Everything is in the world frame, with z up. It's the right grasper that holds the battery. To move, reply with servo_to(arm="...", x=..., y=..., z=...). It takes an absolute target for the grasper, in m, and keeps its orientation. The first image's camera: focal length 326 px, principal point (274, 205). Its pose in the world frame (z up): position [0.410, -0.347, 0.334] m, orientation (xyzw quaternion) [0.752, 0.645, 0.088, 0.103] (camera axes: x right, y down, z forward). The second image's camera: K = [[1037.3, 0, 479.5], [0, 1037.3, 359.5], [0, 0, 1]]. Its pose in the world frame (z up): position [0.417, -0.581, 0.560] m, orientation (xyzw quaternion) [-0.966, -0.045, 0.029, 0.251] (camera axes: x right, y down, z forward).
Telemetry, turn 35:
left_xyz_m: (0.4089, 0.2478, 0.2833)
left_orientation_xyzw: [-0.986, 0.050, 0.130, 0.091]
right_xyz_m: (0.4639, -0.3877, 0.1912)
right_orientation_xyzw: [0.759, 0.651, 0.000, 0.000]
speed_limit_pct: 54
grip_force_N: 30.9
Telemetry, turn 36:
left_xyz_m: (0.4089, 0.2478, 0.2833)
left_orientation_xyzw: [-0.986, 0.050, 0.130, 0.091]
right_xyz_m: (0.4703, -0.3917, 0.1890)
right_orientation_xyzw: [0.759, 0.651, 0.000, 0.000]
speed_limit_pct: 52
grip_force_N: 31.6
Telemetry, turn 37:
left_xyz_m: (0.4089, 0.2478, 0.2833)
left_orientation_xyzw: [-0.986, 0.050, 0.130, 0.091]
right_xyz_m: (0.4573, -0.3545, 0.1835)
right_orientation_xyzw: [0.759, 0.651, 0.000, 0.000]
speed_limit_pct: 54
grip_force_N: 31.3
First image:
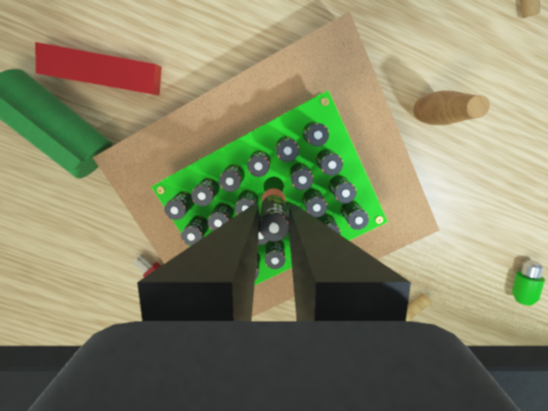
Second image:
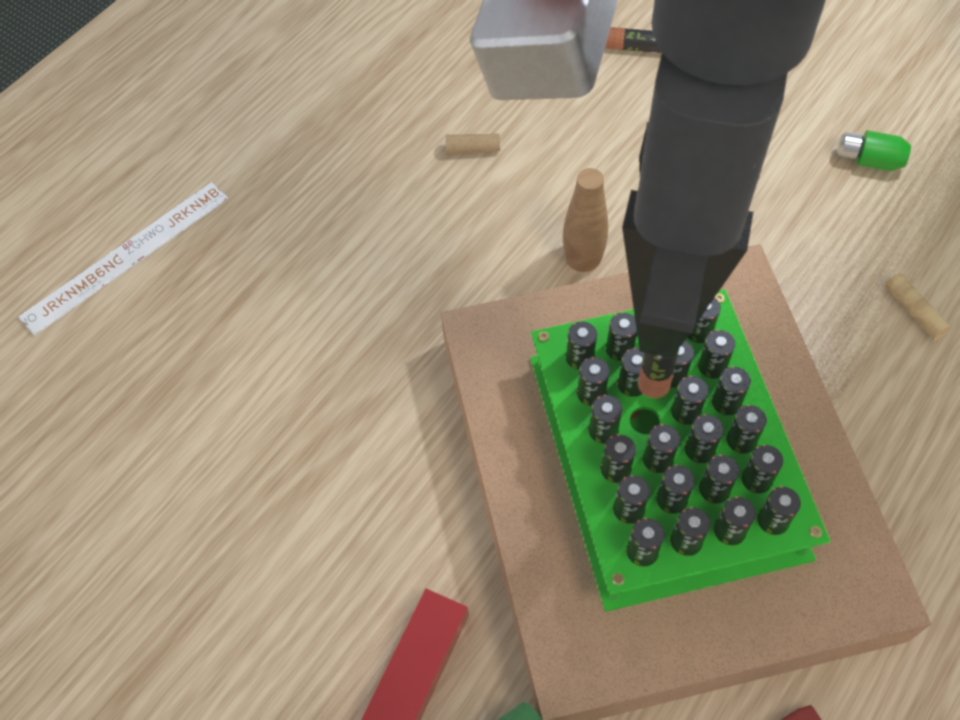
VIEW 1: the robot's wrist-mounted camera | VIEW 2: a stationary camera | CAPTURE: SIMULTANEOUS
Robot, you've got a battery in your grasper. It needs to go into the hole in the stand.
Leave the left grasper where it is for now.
servo_to(arm="left", x=0.4089, y=0.2478, z=0.2833)
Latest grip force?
31.3 N
